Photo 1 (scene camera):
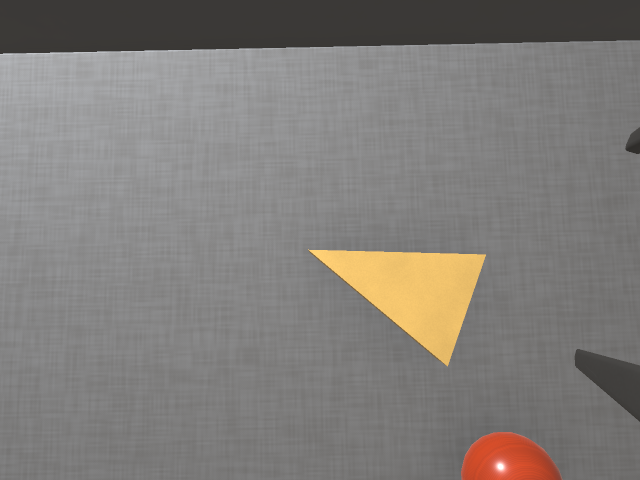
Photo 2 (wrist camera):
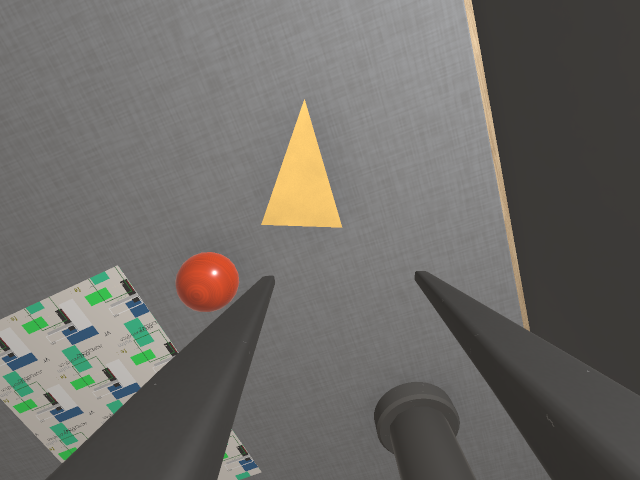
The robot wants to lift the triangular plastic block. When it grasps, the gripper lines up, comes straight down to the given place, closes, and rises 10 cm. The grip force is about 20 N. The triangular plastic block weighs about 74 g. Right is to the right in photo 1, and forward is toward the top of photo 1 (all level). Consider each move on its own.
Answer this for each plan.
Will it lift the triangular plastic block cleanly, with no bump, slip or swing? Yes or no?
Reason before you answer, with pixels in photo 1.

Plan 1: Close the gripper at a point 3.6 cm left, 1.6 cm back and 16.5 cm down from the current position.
Open fingertips: [380, 334] and [405, 247]
Their height above the table: -1.8 cm
Way in: a finger hits the table at [413, 241].
Answer: No

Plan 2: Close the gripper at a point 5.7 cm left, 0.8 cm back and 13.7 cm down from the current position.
Open fingertips: [353, 327] and [380, 231]
Their height above the table: 1.0 cm
Way in: clear.
The fingers overlap it by 1.4 cm from their tips.
Width at the pads: 2.7 cm
Once gripped, the pads press on it about 20° from head-on.
Weight: about 74 g
Center of mass: [409, 289], 2.6 cm horizontally from the middle of where it's gripped
The pads can hold that.
Answer: Yes

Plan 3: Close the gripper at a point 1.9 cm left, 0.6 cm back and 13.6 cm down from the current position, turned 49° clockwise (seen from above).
Open fingertips: [383, 295] and [473, 254]
Their height above the table: 1.1 cm
Way in: a finger hits the triangular plastic block at [383, 293].
Answer: No

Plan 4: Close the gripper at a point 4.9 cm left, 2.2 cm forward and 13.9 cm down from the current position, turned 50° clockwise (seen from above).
Open fingertips: [333, 248] and [422, 209]
Their height above the table: 0.8 cm
Way in: a finger hits the triangular plastic block at [330, 250].
Answer: No
